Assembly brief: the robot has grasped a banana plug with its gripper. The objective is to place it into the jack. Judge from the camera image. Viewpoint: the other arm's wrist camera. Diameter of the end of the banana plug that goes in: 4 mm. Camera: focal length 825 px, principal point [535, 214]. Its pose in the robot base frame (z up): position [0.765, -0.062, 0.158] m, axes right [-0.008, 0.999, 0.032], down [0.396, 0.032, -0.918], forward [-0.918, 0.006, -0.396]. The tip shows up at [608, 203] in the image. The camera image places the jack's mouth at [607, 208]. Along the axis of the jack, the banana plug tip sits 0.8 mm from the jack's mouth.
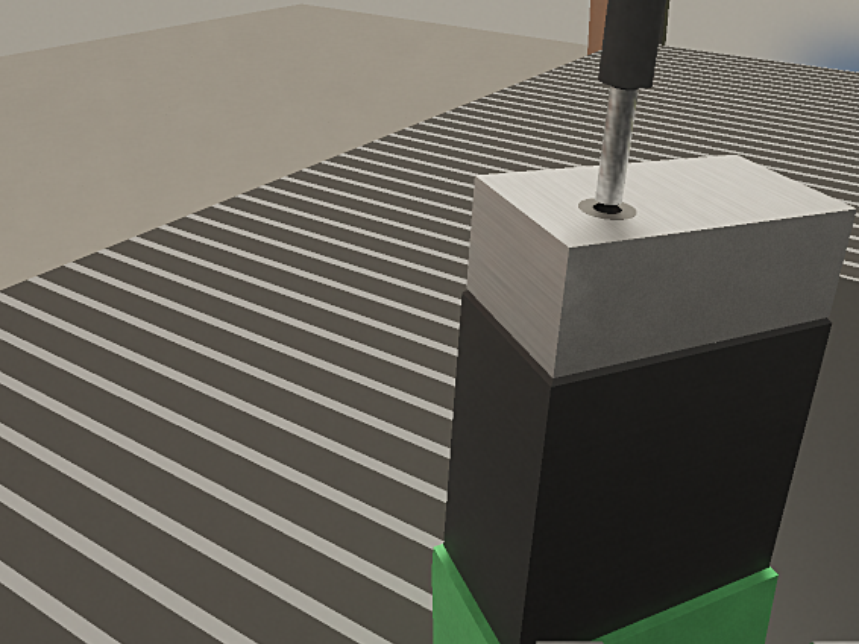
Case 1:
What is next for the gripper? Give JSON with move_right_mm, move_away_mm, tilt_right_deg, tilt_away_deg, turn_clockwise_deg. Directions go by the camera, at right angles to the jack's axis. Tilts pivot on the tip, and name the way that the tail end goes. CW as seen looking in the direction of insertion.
{"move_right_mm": 0.0, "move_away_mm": 0.0, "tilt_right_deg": 0, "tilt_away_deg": 0, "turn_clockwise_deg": 0}

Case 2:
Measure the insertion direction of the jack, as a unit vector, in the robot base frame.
[0.04, -0.07, -1.00]

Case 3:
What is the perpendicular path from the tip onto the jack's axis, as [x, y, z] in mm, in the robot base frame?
[0.0, 0.0, 0.0]
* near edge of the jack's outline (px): [606, 214]
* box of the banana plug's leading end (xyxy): [598, 200, 617, 207]
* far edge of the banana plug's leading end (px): [608, 200]
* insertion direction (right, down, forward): [-0.10, 0.93, 0.36]
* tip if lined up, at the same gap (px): [608, 203]
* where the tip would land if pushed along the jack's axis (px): [607, 208]
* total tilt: 0.0°
